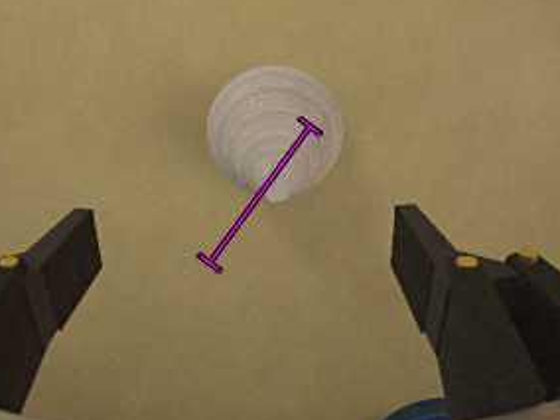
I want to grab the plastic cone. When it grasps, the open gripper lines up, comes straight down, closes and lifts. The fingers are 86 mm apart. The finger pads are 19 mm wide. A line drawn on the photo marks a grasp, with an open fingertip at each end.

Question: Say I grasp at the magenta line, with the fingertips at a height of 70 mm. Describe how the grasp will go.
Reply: It's held firmly, and lifts cleanly.
